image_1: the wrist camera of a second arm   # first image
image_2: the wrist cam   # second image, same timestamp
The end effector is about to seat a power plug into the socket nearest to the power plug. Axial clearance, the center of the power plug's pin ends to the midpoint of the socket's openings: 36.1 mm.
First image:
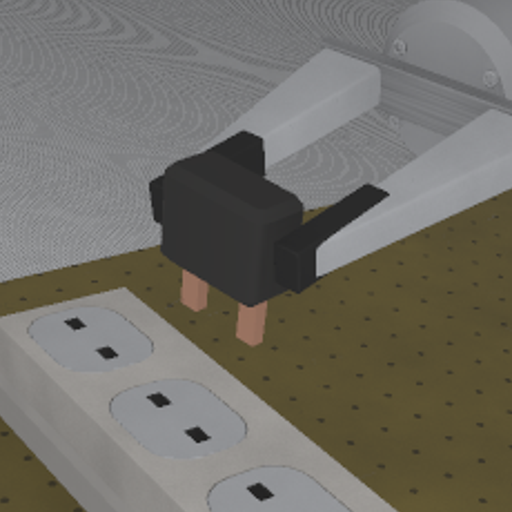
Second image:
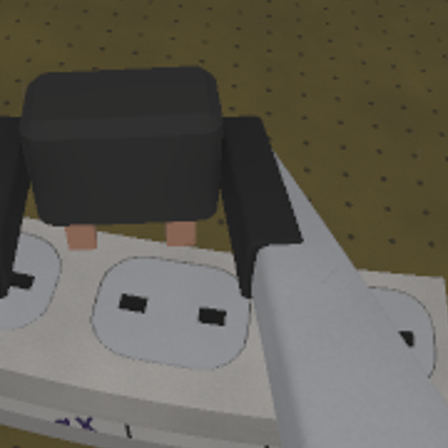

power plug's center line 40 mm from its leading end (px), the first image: (233, 191)
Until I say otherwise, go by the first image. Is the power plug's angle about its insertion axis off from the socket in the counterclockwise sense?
Yes.
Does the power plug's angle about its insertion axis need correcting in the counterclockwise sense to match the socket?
No.
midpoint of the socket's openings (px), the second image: (172, 310)
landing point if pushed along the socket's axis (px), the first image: (215, 428)
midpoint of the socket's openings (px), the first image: (178, 417)
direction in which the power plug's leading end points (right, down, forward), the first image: [-0.14, 0.74, 0.66]
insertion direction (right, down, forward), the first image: [-0.10, 0.78, 0.62]
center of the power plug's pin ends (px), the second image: (131, 242)
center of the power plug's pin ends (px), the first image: (220, 323)
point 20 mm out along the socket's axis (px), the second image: (178, 268)
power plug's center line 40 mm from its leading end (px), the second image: (120, 106)
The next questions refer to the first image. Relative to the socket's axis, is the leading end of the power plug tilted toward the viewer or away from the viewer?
away
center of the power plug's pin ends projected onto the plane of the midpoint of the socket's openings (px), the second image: (128, 322)
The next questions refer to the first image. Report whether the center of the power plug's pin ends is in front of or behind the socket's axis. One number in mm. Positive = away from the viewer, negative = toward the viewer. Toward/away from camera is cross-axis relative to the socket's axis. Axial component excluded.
-5
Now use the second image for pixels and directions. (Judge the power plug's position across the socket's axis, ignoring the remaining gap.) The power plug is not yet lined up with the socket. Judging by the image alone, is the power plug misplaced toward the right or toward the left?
Toward the left
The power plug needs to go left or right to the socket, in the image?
Right
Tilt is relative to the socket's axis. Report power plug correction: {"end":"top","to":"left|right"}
{"end":"top","to":"right"}
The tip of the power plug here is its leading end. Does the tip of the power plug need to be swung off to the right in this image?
No.
